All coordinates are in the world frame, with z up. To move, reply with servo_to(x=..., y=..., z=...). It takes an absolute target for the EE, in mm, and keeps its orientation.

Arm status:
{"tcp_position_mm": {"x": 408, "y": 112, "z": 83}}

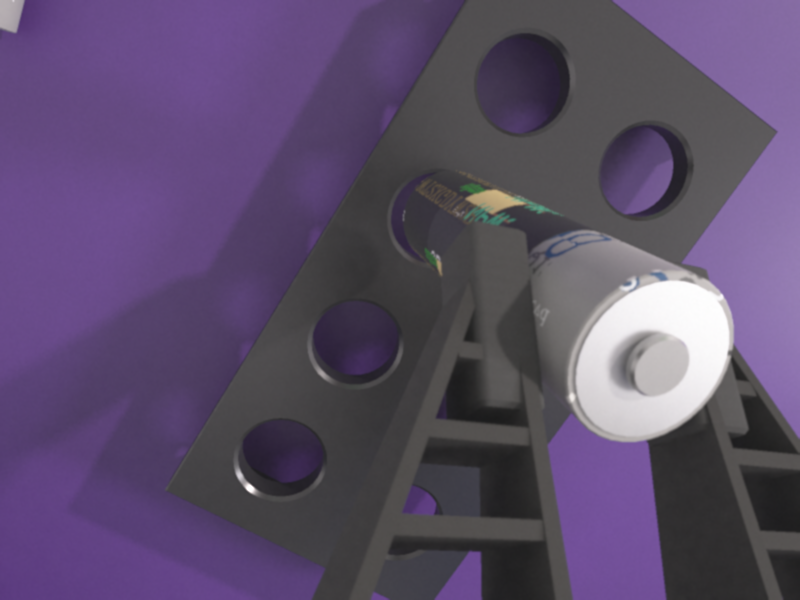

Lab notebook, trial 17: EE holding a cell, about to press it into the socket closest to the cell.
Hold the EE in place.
servo_to(x=408, y=112, z=83)
